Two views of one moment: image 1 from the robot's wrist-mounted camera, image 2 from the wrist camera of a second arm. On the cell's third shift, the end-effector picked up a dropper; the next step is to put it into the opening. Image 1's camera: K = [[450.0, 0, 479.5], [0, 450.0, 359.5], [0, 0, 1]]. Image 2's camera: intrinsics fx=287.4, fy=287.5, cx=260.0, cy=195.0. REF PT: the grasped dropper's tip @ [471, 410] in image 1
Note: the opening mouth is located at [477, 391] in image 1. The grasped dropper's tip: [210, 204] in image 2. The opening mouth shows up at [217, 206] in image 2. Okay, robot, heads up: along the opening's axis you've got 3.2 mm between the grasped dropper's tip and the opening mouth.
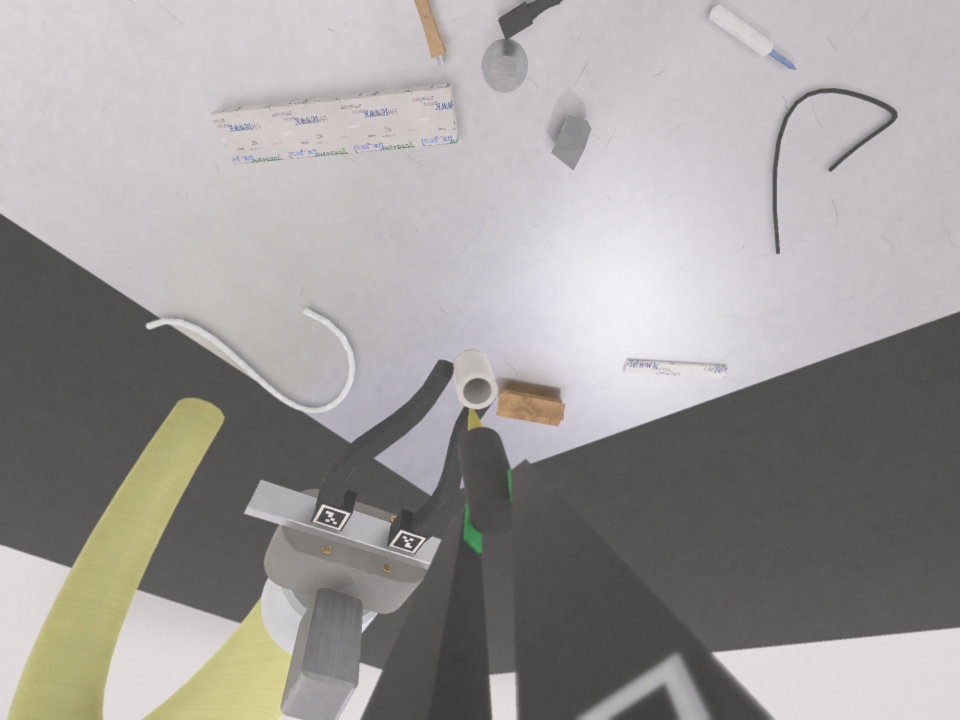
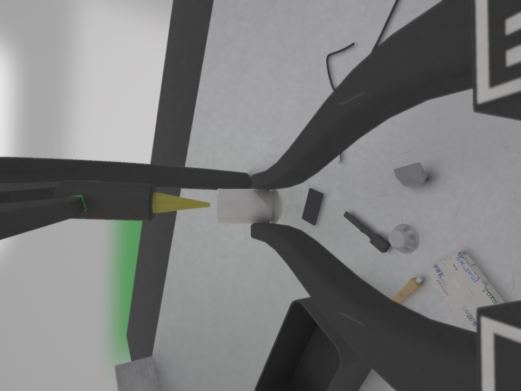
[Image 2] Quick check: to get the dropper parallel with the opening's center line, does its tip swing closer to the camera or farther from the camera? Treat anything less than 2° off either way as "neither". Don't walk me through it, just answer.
neither

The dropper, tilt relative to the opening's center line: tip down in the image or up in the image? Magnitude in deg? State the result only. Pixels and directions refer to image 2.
down, 3°

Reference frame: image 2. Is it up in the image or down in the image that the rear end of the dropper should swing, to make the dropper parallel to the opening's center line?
down

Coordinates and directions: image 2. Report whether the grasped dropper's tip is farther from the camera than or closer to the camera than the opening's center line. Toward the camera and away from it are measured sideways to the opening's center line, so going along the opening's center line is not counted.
closer

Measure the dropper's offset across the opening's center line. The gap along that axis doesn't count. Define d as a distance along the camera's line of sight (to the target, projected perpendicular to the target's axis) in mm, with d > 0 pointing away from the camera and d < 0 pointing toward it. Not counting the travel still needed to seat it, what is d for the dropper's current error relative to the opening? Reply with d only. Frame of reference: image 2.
-7.1
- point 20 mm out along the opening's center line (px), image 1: [483, 415]
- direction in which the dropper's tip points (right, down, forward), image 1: [-0.14, -0.41, 0.90]
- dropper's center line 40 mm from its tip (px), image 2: [112, 200]
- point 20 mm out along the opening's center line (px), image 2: [172, 206]
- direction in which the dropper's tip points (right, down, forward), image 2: [0.98, 0.05, 0.19]
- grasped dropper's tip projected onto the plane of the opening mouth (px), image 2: [217, 204]
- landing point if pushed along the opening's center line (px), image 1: [470, 406]
